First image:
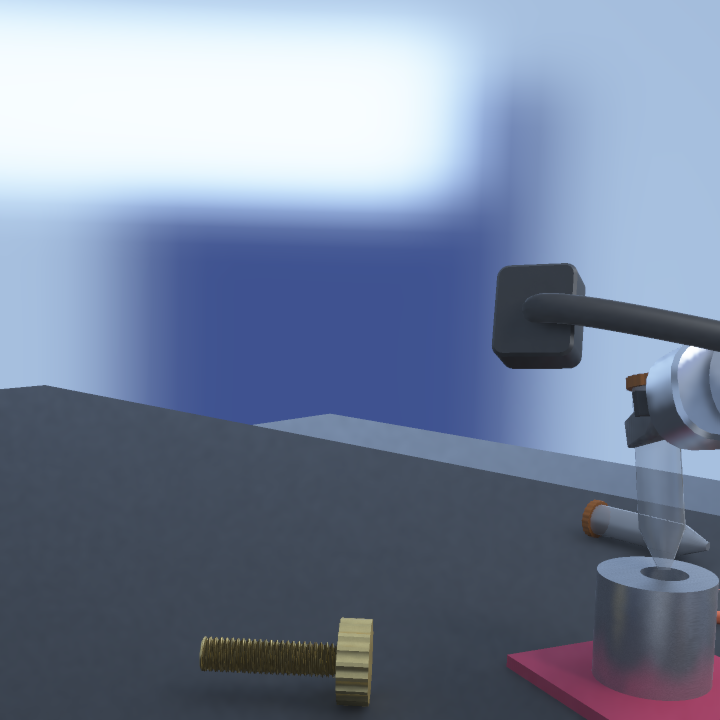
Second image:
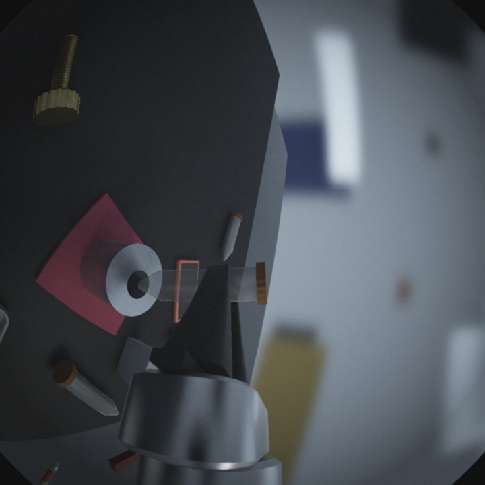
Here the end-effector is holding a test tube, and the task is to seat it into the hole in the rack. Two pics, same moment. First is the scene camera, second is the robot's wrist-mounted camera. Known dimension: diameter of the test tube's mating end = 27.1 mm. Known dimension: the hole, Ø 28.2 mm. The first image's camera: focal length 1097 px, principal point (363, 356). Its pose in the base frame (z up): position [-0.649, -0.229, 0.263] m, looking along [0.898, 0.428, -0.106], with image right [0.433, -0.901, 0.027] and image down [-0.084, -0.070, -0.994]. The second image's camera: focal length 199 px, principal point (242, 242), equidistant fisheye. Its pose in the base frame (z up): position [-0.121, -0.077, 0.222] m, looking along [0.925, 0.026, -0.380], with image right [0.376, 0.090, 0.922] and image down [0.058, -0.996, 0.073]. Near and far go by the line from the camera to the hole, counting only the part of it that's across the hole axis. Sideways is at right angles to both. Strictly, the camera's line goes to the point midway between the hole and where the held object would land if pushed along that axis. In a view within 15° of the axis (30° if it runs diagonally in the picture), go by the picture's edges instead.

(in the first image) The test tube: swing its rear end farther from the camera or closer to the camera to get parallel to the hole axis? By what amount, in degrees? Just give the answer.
Closer, 16°

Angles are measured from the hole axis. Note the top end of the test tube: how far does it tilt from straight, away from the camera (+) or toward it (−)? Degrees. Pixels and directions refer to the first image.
16°

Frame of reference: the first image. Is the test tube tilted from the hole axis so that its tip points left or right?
Right

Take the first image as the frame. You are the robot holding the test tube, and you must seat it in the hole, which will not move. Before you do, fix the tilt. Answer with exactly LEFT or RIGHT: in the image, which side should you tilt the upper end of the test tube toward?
RIGHT

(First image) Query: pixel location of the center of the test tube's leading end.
(664, 570)

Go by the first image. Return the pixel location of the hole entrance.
(664, 573)

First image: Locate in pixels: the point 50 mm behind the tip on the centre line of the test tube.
(659, 485)

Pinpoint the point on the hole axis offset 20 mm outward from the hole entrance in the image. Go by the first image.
(666, 540)

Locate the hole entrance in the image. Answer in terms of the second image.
(138, 284)

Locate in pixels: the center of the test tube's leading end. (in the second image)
(139, 285)

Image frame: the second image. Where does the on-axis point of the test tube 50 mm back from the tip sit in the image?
(187, 285)

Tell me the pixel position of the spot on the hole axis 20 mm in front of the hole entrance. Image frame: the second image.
(152, 289)

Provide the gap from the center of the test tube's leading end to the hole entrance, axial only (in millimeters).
2.3 mm

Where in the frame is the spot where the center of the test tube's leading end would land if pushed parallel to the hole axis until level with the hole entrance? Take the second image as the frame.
(138, 284)

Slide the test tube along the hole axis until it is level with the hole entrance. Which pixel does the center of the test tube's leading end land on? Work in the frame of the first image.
(664, 573)
